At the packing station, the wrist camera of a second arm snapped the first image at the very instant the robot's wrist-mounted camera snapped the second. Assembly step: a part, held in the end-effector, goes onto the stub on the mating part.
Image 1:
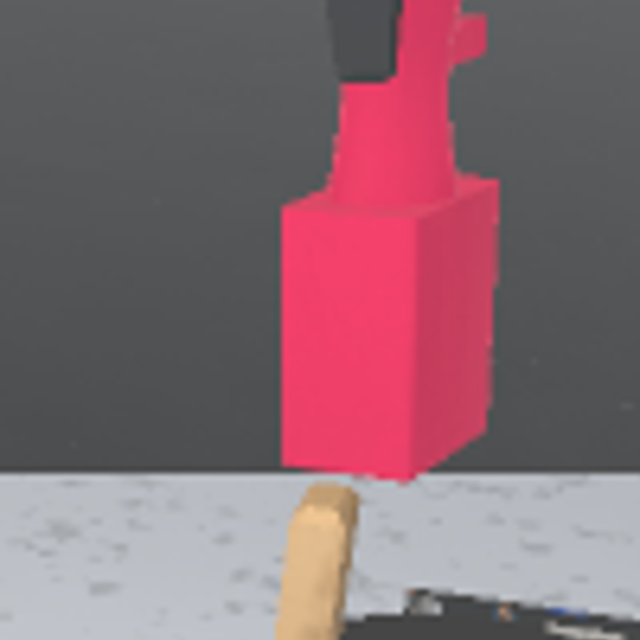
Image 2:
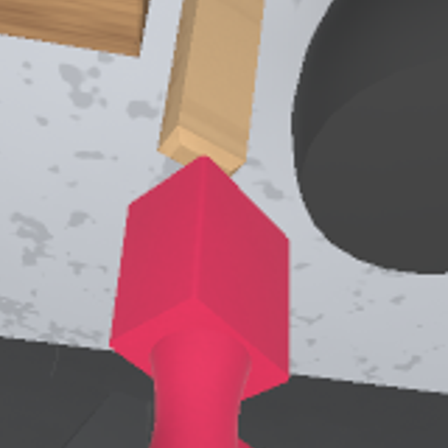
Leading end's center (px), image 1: (386, 447)
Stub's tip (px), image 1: (328, 495)
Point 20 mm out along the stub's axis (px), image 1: (356, 294)
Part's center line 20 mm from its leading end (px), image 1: (391, 243)
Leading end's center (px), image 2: (210, 223)
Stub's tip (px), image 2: (200, 164)
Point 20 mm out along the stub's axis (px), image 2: (182, 286)
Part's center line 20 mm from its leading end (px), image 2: (202, 334)
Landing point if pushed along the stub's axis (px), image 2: (213, 199)
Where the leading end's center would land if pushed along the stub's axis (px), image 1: (379, 488)

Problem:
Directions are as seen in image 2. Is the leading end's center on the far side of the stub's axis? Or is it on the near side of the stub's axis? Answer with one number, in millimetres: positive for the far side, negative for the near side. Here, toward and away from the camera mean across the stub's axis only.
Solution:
6.4

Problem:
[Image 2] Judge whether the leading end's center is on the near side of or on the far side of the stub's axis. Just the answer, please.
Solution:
Far side

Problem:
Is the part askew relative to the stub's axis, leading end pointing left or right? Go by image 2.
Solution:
Left

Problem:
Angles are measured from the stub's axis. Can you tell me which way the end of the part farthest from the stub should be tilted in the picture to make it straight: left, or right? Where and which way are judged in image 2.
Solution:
Left

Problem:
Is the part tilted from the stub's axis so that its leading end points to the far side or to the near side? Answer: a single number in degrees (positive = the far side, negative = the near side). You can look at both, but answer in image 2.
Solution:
7

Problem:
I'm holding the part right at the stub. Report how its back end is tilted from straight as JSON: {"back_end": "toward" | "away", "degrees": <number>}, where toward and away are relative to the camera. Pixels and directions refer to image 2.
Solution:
{"back_end": "toward", "degrees": 7}

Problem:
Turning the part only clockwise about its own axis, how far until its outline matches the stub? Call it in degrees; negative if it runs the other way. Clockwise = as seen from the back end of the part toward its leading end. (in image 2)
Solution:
-18

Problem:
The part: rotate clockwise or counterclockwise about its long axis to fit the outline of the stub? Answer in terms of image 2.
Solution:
Counterclockwise

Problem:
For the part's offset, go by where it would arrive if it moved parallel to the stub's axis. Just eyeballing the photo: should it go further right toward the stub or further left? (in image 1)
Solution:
It should go further left.

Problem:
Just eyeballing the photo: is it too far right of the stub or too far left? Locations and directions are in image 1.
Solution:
It's too far right.
